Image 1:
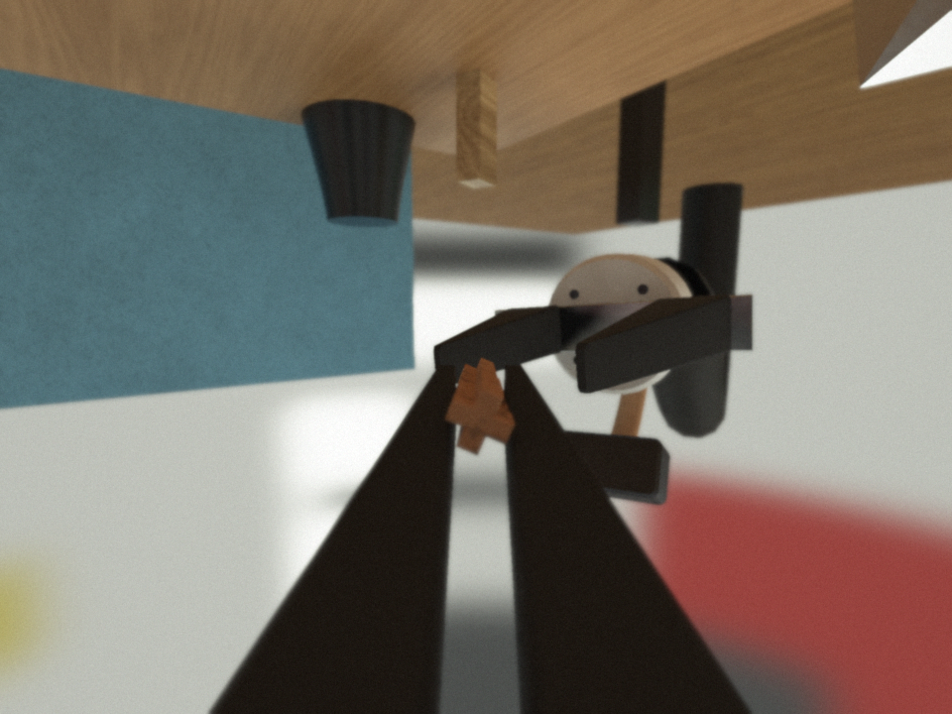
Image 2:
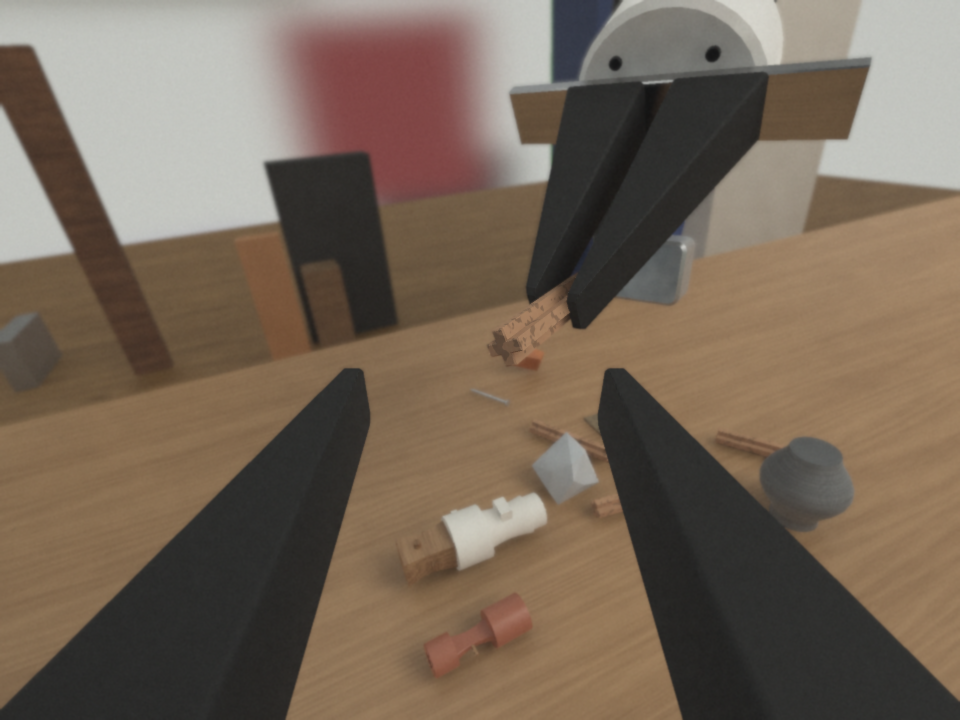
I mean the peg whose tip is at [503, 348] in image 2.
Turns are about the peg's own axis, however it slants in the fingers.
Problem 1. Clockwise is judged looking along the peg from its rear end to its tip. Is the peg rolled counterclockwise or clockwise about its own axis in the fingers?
clockwise
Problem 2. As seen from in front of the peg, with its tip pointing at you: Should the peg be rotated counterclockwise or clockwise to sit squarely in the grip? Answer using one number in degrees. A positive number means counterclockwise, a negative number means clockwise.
-23
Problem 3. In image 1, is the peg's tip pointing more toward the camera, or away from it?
away
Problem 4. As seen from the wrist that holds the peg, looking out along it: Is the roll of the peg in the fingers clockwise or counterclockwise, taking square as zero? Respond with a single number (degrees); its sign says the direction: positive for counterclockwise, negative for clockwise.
-23
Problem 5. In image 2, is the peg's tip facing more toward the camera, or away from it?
toward
